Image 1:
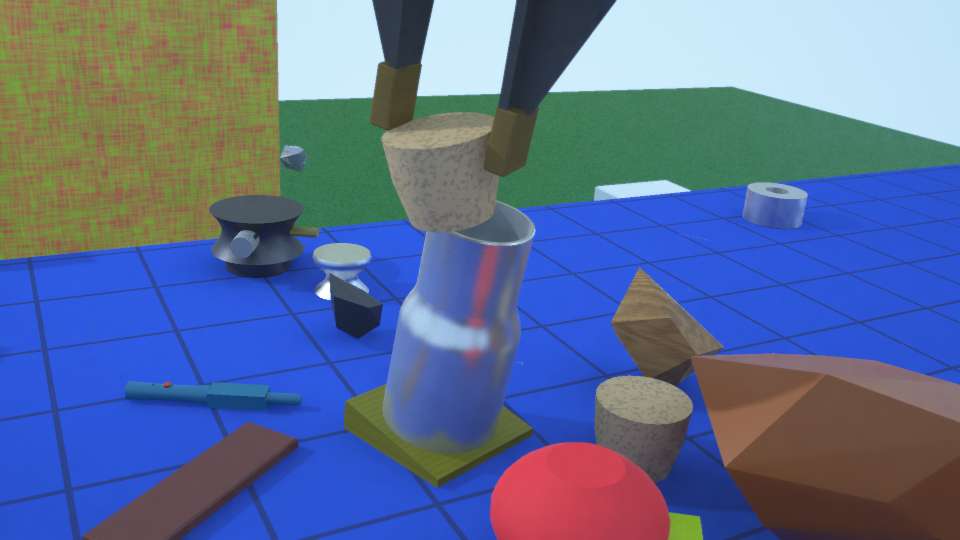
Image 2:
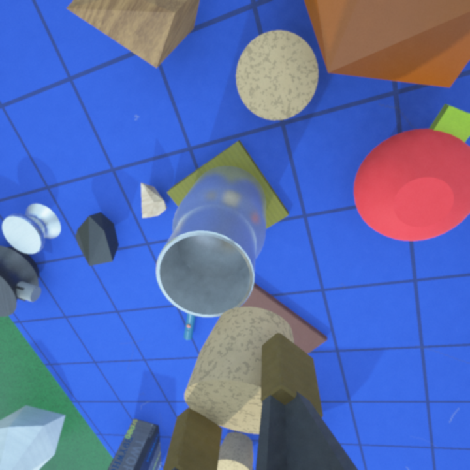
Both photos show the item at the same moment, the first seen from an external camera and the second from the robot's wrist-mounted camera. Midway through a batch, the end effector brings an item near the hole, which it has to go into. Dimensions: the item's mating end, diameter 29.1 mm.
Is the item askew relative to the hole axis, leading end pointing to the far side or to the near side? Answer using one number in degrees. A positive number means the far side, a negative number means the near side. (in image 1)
-2
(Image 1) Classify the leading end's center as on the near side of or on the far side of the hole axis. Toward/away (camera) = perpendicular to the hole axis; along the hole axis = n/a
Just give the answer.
near side
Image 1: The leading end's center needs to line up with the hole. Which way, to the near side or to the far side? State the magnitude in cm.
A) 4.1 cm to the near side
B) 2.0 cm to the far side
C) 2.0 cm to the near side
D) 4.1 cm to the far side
B
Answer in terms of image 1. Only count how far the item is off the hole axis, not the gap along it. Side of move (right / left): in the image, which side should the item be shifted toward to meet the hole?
Right
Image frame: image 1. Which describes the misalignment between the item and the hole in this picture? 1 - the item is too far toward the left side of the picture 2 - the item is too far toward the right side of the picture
1
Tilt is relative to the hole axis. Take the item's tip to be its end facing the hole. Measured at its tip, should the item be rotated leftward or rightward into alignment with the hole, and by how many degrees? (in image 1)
Leftward, 19°
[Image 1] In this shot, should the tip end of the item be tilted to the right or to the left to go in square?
It should be tilted to the left.
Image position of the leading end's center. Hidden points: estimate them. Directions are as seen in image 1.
(452, 214)
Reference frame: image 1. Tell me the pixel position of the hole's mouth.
(483, 218)
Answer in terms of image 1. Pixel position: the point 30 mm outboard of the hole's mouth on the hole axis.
(504, 124)
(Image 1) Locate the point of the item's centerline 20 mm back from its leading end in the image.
(441, 145)
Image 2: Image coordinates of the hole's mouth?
(204, 277)
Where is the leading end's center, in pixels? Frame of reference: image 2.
(254, 330)
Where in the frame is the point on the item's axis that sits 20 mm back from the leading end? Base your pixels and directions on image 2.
(243, 393)
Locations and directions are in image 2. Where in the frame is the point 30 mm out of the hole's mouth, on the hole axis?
(184, 339)
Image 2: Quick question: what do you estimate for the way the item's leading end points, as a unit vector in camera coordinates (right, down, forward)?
[0.18, -0.65, 0.74]
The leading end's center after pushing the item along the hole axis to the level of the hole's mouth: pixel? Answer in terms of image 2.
(255, 314)
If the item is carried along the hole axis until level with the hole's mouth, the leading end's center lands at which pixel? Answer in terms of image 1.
(447, 240)
